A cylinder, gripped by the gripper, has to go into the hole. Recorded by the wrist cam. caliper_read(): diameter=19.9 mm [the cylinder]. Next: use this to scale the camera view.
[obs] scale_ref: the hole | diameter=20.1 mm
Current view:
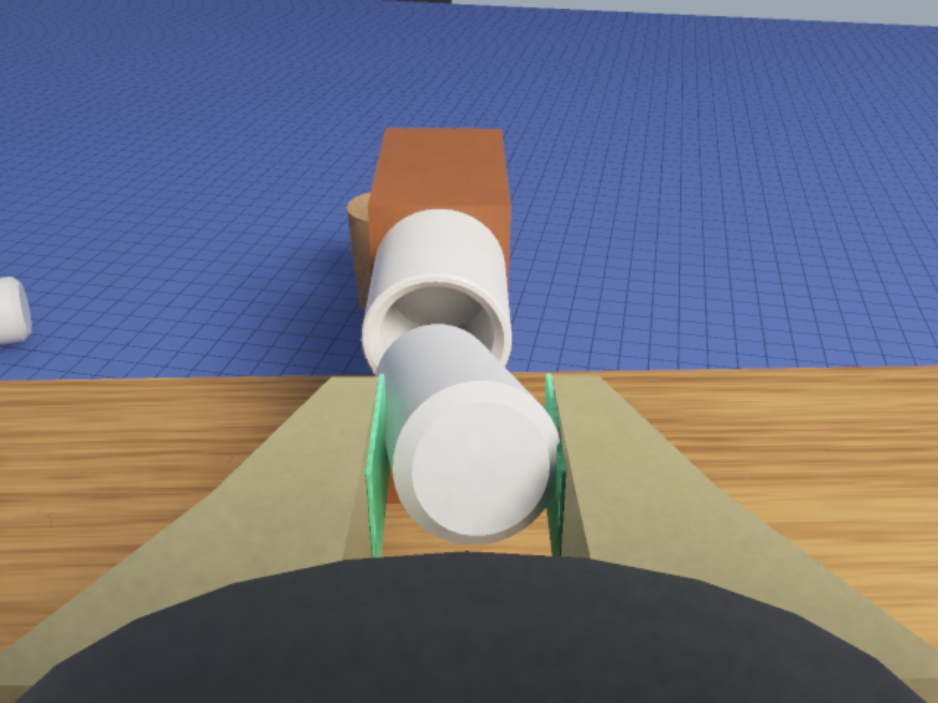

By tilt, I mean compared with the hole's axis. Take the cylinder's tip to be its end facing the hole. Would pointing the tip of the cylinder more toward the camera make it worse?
No
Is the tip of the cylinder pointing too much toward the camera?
No
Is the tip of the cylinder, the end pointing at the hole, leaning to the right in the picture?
No
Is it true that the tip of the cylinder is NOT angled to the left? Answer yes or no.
no
